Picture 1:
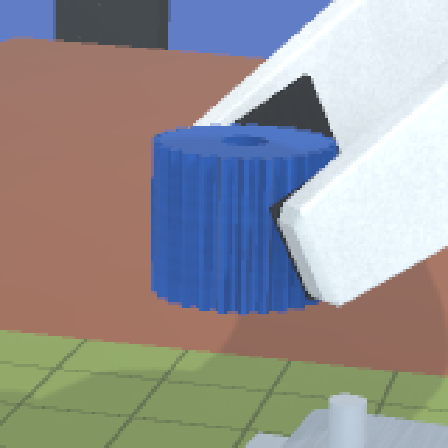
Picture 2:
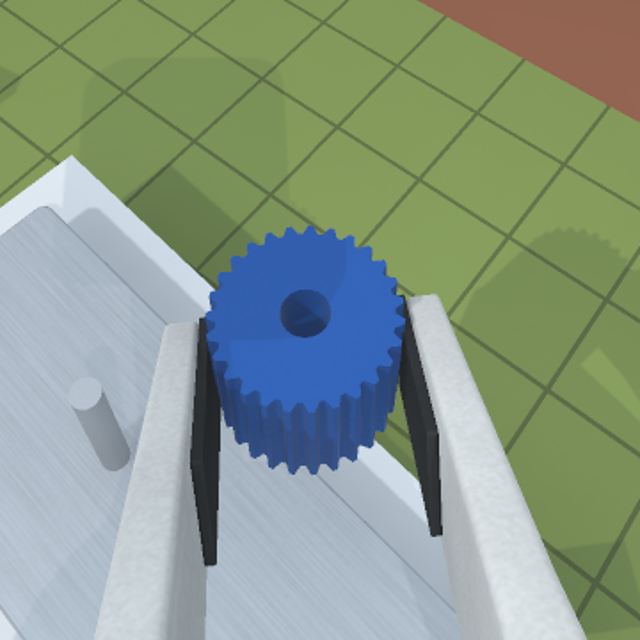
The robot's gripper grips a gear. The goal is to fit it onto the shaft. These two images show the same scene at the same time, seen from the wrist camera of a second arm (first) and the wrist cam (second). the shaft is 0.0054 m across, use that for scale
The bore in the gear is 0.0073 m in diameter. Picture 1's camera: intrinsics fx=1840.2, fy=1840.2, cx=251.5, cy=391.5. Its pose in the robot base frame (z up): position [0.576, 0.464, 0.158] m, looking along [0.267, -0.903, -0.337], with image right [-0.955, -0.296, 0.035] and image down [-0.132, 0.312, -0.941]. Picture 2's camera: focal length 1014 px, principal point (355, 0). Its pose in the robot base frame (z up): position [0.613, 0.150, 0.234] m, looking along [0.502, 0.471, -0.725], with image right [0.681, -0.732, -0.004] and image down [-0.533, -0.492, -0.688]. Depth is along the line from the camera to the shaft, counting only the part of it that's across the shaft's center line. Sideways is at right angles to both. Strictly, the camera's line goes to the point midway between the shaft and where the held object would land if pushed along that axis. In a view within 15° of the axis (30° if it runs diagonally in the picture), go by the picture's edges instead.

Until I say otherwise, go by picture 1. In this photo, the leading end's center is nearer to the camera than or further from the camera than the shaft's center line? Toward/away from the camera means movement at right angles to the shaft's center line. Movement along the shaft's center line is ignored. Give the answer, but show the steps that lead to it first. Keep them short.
Picture 1: leading end at (241, 289), shaft at (348, 400)
Picture 2: leading end at (307, 382), shaft at (85, 393)
Let g be the gap along the axis, d the offset away from picture 1's camera, and s the offset to the right in picture 1
s ≈ -16.4 mm
In picture 1 it looks 16.3 mm out along the axis: 0.94 g + 0.34 d + 0.01 s = 16.3
In picture 2 it looks -16.0 mm out along the axis: 0.44 g - 0.79 d - 0.43 s = -16.0
Solving: g = 5.8 mm, d = 32.4 mm
So: further

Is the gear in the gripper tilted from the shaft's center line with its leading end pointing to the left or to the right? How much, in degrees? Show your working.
Leading end at (241, 289)
20 mm back along its center line: (244, 162)
If it were straight, that would be at (246, 162)
The difference has a component of 1.8 px to the left
At about 6.58 px/mm, that's 1.8 / 6.58 = 0.3 mm
Its back end leans asin(0.3 / 20) = 1° that way, so its leading end points to the right
So: right, 1 degree
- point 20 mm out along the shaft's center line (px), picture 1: (355, 262)
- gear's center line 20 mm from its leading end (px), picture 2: (305, 323)
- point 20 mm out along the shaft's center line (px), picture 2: (58, 338)
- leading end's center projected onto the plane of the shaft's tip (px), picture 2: (309, 396)
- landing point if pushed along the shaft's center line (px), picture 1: (240, 324)
